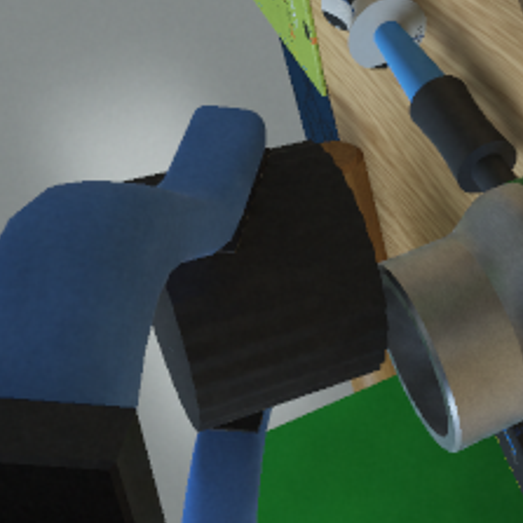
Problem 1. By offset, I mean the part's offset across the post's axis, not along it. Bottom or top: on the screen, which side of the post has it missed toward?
top
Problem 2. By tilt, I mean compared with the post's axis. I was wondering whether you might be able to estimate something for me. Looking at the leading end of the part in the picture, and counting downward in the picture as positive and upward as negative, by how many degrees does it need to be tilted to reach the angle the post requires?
-5°
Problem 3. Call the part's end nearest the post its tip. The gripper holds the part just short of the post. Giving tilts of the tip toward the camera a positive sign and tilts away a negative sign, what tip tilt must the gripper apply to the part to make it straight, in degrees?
+6°
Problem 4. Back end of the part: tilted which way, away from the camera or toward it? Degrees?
Toward the camera, 6°
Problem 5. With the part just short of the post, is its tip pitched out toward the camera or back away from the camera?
Back away from the camera
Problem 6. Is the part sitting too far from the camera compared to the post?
Yes
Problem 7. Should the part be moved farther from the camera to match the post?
No
